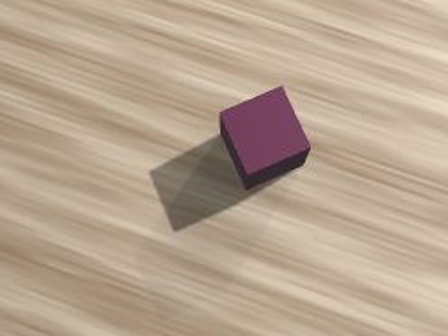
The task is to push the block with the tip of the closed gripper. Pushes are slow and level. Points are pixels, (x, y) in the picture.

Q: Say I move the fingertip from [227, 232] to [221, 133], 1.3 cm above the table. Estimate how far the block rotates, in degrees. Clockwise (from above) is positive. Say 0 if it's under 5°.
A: 10

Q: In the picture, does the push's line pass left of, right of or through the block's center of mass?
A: Left of it
